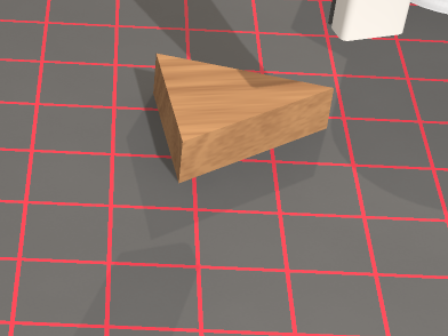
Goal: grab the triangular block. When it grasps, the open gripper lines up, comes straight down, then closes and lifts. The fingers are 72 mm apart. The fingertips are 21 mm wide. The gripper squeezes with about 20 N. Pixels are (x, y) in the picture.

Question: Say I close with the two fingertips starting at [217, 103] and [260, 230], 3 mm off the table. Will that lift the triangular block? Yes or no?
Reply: No
